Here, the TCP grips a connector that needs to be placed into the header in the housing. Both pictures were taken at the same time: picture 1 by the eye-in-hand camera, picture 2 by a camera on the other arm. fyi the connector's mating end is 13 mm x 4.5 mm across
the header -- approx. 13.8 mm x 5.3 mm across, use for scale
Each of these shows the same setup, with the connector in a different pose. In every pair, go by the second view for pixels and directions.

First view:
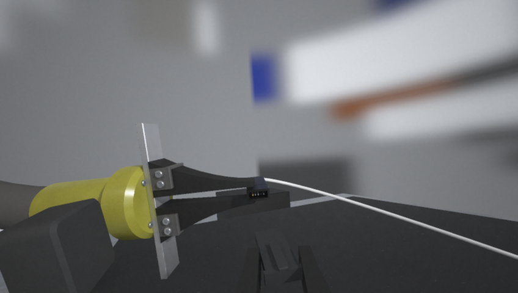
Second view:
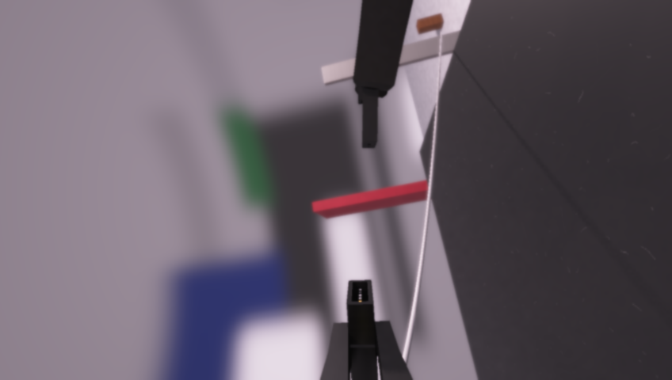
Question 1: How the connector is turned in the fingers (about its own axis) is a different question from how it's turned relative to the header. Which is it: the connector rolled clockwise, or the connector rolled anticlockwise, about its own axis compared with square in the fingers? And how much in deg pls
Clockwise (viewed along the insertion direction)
0°
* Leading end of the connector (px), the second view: [369, 145]

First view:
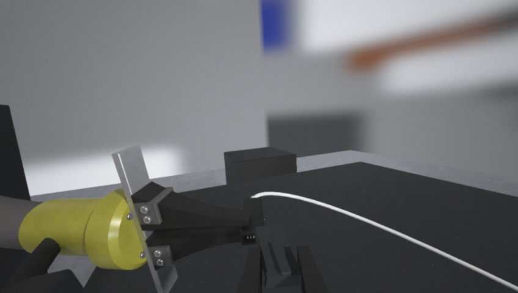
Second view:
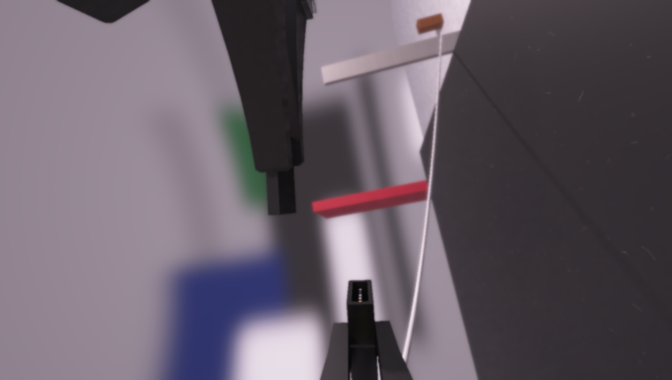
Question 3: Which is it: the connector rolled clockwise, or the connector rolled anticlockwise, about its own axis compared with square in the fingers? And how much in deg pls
11° clockwise
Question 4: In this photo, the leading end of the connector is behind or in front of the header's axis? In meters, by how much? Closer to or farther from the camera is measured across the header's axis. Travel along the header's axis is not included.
0.013 m behind
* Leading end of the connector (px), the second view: [283, 214]

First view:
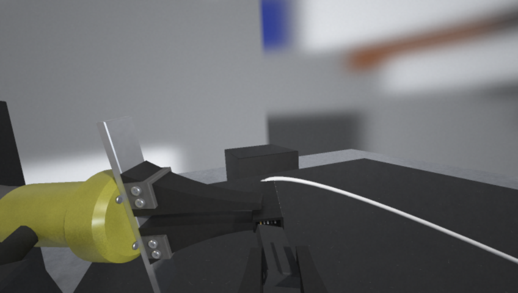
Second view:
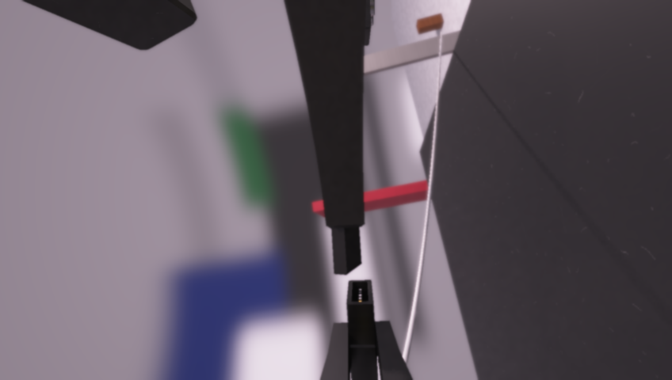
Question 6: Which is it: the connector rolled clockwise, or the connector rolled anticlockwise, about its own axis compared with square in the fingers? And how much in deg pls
21° clockwise
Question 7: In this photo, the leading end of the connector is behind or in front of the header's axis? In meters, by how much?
0.000 m
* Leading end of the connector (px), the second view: [348, 269]

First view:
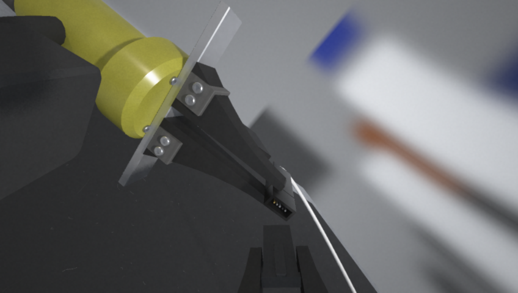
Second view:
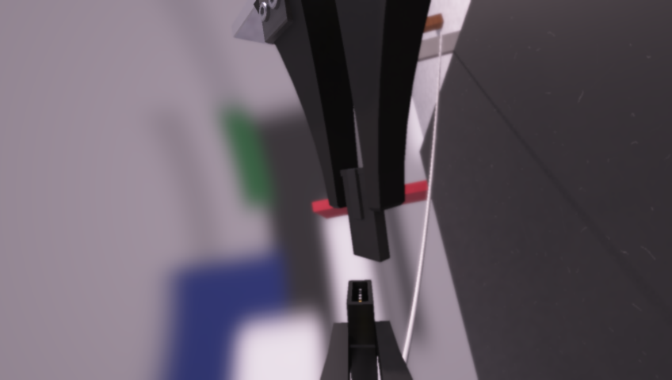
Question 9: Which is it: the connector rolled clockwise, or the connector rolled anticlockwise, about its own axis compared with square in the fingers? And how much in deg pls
3° clockwise
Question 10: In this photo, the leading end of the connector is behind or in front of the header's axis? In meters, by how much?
0.001 m behind
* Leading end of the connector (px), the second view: [371, 257]

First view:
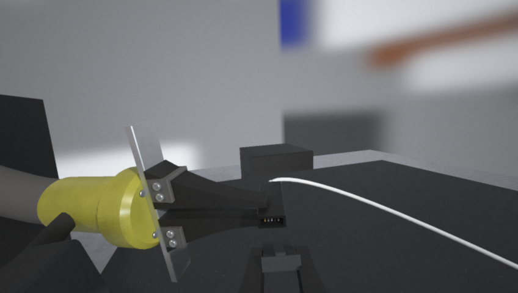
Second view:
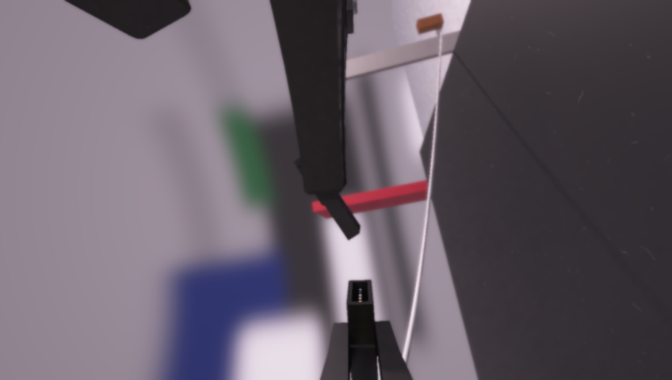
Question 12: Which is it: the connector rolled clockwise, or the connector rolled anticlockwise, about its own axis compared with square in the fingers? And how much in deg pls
1° anticlockwise
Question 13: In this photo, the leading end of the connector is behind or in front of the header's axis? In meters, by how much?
0.002 m behind
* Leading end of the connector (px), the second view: [355, 233]
